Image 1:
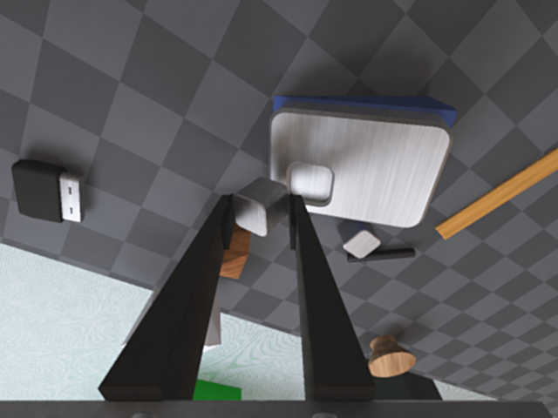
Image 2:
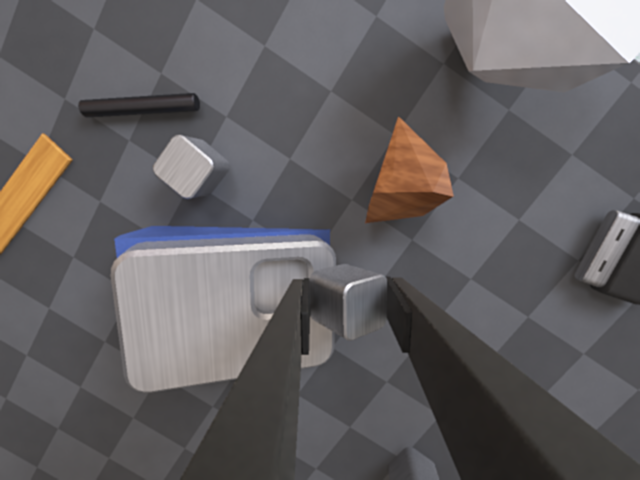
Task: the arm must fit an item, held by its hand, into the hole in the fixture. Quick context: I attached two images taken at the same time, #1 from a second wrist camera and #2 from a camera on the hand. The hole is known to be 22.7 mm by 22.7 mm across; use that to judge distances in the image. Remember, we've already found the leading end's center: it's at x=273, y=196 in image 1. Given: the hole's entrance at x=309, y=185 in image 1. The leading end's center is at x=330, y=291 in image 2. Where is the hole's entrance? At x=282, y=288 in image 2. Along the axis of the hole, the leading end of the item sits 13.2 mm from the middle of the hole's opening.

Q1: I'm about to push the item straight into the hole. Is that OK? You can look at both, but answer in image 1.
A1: Not yet. Tilt the item's rear end 18.0° to the right and 9.0° nearer to the camera, pivoting on its leading end. Shift the item 14.8 mm to the right and 7.0 mm nearer to the camera. Then slide it straight in.
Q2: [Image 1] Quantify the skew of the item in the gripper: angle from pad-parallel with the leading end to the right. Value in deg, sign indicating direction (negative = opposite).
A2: 34.9
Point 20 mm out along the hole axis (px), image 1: x=302, y=204
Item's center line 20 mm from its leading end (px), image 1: x=249, y=215
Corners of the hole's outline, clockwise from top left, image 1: x=289, y=163, x=332, y=169, x=327, y=206, x=288, y=199
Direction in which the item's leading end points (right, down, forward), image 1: [0.57, -0.49, 0.66]
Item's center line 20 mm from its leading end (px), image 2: x=366, y=307
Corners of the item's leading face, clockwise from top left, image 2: x=309, y=272, x=348, y=263, x=349, y=308, x=311, y=321
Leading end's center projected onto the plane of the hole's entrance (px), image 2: x=320, y=280
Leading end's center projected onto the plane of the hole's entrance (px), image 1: x=280, y=184
